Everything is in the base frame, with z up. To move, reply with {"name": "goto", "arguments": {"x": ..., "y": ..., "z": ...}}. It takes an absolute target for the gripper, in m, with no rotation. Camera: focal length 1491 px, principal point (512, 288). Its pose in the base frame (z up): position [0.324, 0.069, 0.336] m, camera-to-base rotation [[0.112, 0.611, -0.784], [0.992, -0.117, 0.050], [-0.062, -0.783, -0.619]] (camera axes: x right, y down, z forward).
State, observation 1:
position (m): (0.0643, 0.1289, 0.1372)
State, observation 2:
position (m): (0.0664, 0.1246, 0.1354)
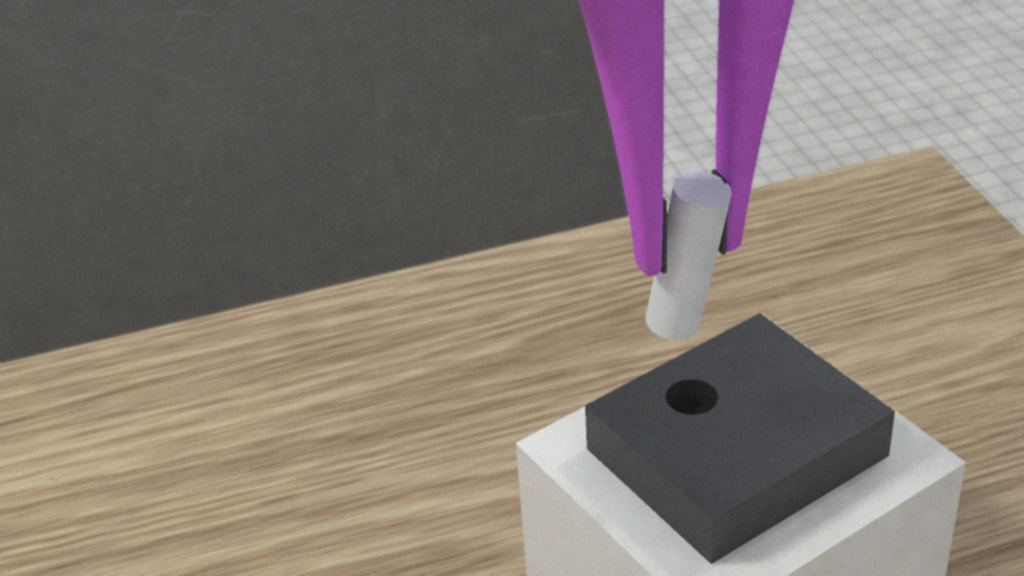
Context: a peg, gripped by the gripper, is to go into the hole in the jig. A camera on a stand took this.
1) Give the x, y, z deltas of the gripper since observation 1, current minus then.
(0.0021, -0.0043, -0.0018)

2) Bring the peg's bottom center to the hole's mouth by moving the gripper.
{"name": "goto", "arguments": {"x": 0.0591, "y": 0.1310, "z": 0.1043}}
